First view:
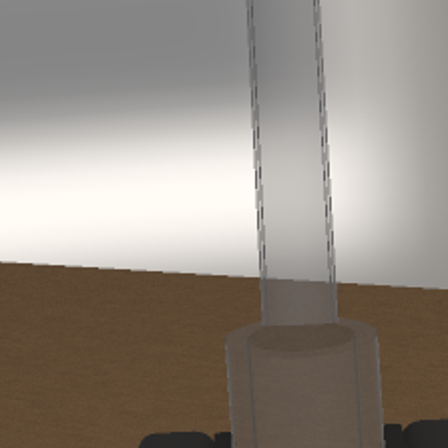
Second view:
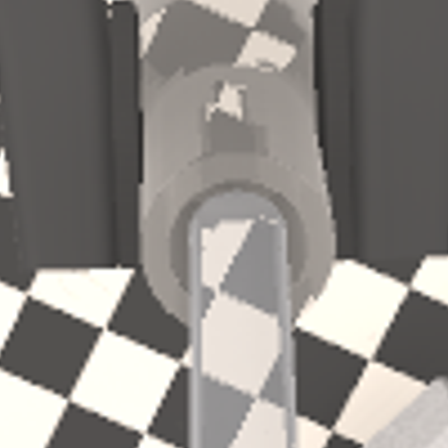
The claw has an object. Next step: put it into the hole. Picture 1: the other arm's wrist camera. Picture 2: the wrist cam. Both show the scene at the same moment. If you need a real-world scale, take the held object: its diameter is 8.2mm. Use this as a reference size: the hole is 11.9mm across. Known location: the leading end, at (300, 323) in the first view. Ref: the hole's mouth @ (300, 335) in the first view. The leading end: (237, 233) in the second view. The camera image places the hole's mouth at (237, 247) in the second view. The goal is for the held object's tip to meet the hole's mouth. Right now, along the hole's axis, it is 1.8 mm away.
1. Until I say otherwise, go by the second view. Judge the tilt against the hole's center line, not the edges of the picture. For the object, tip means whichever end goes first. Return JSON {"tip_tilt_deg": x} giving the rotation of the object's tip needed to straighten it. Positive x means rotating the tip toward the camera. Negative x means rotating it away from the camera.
{"tip_tilt_deg": -13}
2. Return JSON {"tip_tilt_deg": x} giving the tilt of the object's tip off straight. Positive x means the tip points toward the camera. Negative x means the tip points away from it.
{"tip_tilt_deg": 13}
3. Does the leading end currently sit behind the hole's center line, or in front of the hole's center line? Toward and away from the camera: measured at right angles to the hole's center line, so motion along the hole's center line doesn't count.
in front
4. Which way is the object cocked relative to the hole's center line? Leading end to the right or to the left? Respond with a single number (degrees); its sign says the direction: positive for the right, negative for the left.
1
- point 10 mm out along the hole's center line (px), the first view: (294, 246)
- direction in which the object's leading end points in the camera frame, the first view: [0.04, 0.99, -0.15]
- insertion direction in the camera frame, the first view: [0.07, 0.99, 0.08]
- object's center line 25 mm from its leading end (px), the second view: (242, 397)
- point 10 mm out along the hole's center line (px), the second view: (240, 284)
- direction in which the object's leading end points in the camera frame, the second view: [0.07, -0.55, 0.83]
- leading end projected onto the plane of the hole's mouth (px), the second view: (236, 226)
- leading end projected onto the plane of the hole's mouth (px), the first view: (301, 340)
